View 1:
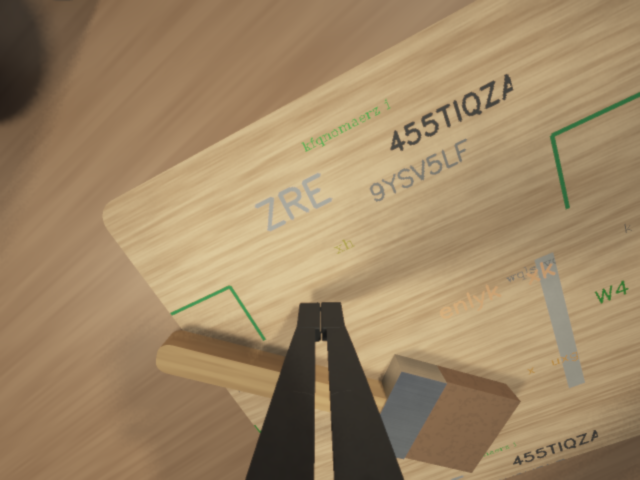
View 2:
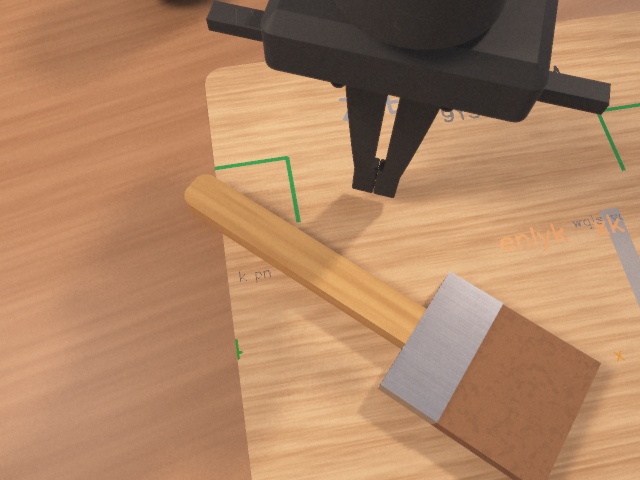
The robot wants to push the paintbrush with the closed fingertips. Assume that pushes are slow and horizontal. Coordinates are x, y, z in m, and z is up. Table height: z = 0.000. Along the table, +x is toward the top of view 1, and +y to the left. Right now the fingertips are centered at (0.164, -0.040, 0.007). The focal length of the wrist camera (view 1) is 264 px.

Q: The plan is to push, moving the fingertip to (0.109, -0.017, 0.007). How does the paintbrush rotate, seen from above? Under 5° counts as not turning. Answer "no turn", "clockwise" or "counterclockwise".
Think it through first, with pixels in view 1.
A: The push goes from (320, 308) to (278, 396).
In view 1, it goes mostly down.
The center of mass is at (377, 401).
The push's line passes left of the center of mass.
Pushing down, left of the center of mass, turns it counterclockwise.
Answer: counterclockwise

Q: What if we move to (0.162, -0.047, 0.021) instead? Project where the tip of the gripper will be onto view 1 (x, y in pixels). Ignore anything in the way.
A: (335, 328)
